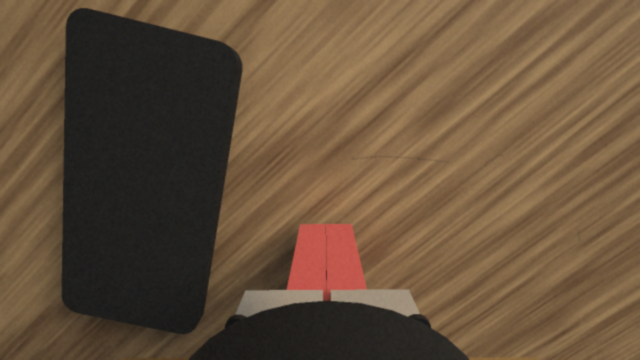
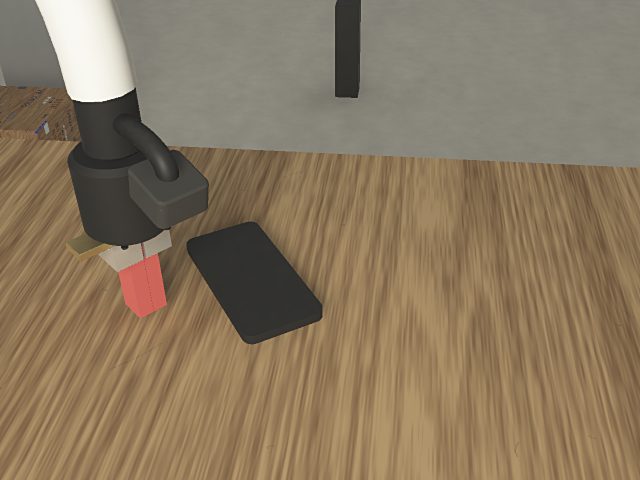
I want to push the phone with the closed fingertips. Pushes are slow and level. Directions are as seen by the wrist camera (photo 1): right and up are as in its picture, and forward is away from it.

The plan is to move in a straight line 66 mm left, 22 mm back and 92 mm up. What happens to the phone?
It slides, and turns counterclockwise by about 25° (seen from above).

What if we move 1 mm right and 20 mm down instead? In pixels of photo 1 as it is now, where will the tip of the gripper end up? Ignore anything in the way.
[327, 289]

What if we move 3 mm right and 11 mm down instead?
[332, 269]

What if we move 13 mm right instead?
[353, 246]
